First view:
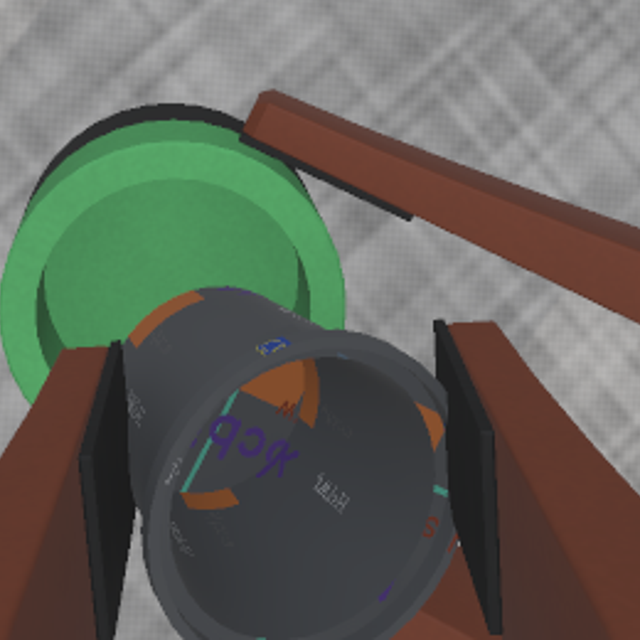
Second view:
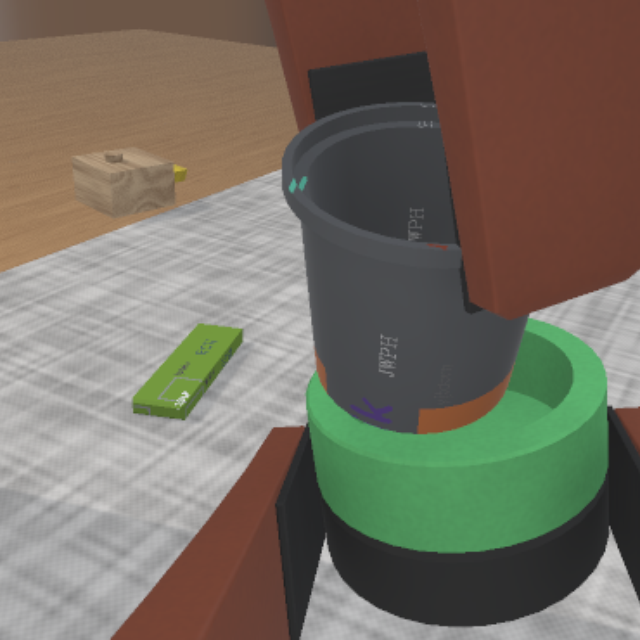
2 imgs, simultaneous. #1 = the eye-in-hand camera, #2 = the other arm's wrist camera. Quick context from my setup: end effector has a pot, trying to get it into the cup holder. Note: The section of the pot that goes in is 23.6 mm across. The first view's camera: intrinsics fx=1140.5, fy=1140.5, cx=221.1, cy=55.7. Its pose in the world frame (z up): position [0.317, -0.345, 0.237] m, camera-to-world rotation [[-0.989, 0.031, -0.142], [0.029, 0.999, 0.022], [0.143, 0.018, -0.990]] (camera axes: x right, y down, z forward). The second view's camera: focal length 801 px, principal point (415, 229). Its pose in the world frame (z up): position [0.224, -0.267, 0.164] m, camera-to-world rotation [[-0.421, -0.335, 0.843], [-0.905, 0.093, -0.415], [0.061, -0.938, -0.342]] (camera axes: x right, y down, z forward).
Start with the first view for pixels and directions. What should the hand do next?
Swing the pot's back end 17 degrees to the left, pivoting on its leading end. Shift the pot 3.1 mm to the left and 7.2 mm toward the viewer. Then guide it straight in.
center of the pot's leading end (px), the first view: (209, 392)
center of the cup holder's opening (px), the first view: (174, 312)
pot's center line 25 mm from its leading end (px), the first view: (307, 498)
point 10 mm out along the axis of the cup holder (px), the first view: (176, 348)
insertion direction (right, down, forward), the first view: [-0.06, -0.15, 0.99]
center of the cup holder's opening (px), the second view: (454, 374)
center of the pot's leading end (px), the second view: (413, 360)
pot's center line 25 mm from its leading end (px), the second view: (429, 182)
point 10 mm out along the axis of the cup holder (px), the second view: (448, 304)
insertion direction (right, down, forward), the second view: [0.09, 0.94, 0.32]
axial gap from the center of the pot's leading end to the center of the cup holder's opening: 5.8 mm
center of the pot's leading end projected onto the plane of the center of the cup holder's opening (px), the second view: (417, 401)
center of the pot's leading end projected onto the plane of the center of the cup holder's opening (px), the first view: (207, 369)
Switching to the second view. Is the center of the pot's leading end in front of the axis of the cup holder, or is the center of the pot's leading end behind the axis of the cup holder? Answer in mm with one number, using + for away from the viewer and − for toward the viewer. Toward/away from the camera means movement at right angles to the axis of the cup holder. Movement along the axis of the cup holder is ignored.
-6.1
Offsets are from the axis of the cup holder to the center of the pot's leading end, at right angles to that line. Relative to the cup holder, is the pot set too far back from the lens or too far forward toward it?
Too far forward toward the lens, 6.1 mm.
